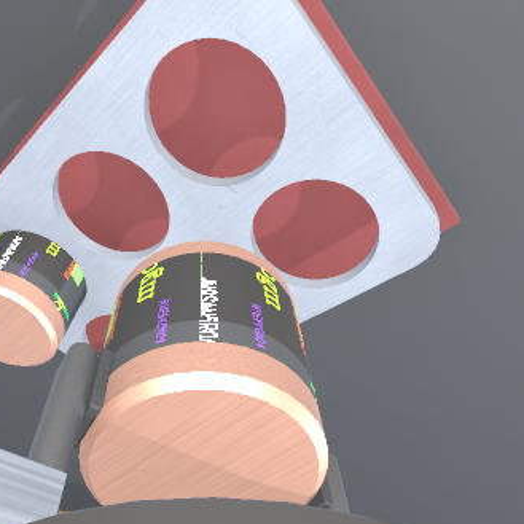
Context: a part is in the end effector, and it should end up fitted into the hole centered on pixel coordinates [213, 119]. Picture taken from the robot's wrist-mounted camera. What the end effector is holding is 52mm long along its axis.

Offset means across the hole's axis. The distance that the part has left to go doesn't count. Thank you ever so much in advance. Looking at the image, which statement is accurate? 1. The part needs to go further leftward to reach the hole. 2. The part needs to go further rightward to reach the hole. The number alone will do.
1
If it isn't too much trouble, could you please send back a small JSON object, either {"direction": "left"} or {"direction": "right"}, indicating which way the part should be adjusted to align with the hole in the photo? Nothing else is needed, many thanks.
{"direction": "left"}
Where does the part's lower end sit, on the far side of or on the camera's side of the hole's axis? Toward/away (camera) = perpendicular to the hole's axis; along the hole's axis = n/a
far side
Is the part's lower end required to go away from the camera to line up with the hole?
no
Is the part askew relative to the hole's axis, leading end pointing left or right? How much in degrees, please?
8° left
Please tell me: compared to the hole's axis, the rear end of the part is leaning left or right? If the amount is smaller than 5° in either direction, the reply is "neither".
right
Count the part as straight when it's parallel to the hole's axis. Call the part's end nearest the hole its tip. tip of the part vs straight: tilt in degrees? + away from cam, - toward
+13°
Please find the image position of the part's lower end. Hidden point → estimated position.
(204, 321)
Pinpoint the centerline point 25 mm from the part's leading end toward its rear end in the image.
(204, 383)
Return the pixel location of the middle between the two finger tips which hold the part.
(205, 417)
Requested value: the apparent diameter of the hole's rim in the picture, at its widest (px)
151
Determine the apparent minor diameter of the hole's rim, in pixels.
138
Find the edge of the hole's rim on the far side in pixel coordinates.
(194, 181)
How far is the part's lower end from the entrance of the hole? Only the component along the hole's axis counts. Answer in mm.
78.3 mm
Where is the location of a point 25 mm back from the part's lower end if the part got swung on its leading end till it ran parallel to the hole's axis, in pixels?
(182, 395)
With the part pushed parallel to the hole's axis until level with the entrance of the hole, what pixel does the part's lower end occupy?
(249, 169)
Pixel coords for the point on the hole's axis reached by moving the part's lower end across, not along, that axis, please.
(150, 264)
